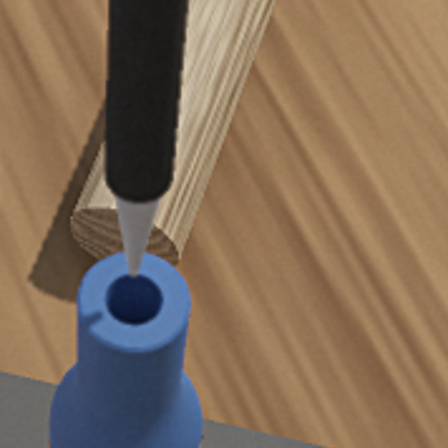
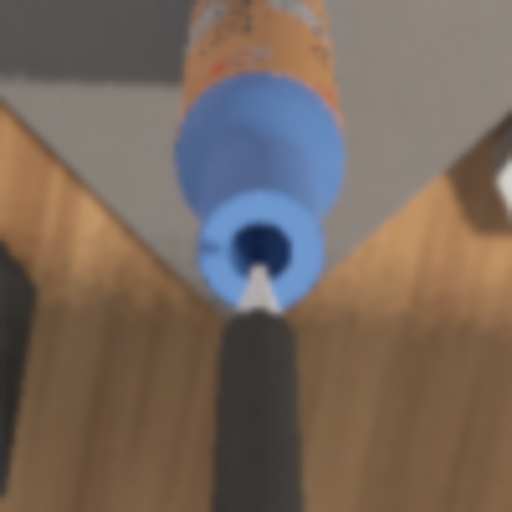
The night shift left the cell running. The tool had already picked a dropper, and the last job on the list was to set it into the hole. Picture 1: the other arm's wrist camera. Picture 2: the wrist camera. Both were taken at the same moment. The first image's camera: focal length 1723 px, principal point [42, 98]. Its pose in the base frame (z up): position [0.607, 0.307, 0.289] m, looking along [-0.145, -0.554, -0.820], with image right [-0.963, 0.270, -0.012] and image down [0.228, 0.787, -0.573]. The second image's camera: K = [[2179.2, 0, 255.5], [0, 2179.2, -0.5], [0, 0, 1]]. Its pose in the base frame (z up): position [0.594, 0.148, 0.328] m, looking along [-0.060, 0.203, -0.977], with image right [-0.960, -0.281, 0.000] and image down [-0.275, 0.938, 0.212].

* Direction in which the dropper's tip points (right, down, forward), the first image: [0.02, 0.57, 0.82]
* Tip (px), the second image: [258, 270]
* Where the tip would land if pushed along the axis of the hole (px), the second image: [258, 250]
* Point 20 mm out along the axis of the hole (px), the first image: [139, 209]
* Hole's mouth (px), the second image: [260, 252]
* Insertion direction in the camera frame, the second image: [0.00, -0.21, 0.98]
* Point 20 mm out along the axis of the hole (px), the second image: [260, 321]
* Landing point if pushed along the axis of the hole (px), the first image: [131, 298]
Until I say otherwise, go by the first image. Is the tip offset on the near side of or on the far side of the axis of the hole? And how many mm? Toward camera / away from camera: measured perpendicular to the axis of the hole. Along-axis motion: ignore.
0.1 mm to the far side
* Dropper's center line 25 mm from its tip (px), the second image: [257, 363]
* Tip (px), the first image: [133, 271]
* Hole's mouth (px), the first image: [134, 299]
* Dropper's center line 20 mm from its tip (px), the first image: [138, 176]
